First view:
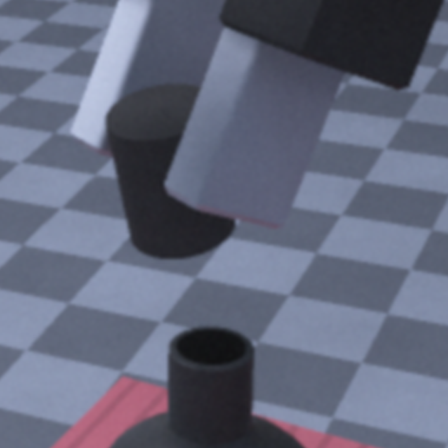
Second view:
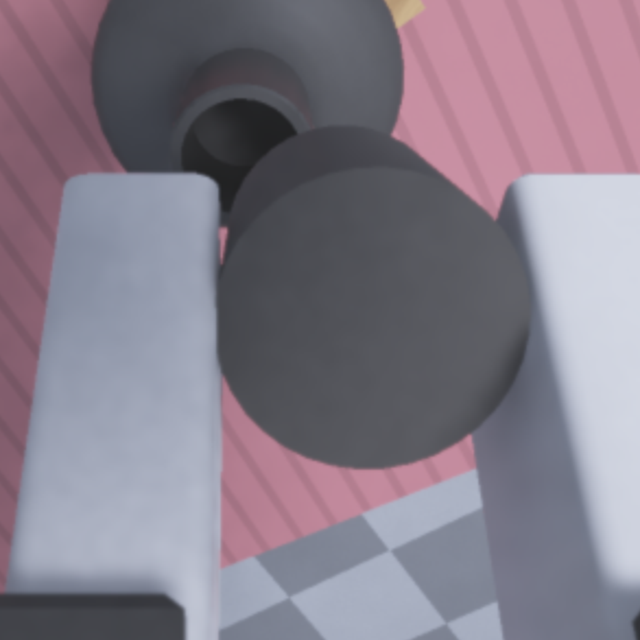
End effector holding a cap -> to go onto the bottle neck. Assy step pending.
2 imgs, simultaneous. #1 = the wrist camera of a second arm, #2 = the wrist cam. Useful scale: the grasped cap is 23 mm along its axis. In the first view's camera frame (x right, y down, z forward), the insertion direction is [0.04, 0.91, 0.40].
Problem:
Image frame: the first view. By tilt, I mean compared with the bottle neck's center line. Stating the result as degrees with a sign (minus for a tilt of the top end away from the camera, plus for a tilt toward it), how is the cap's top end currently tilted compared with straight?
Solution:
+7.1°

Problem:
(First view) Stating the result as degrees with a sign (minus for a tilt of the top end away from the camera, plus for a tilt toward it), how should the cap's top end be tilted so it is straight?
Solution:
-7.1°

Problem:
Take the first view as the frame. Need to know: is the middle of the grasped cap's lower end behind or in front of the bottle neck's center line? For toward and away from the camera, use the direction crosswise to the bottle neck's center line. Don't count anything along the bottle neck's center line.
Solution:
behind

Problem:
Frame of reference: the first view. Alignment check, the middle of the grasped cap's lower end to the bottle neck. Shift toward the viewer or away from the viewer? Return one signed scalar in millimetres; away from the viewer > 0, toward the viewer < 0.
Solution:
-6.8

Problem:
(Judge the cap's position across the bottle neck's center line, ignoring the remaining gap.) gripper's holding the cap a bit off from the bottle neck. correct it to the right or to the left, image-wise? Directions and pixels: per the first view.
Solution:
to the right
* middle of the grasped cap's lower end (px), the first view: (183, 229)
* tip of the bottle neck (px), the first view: (211, 347)
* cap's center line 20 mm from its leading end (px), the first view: (163, 128)
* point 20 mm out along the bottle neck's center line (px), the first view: (212, 242)
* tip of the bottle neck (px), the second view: (241, 158)
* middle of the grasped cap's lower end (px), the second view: (340, 238)
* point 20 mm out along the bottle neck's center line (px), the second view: (235, 242)
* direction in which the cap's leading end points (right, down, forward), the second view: [0.02, -0.27, 0.96]
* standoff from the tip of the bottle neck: 18.9 mm
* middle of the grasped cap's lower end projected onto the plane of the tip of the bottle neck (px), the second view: (327, 159)
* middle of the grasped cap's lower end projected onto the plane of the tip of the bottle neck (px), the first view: (182, 326)
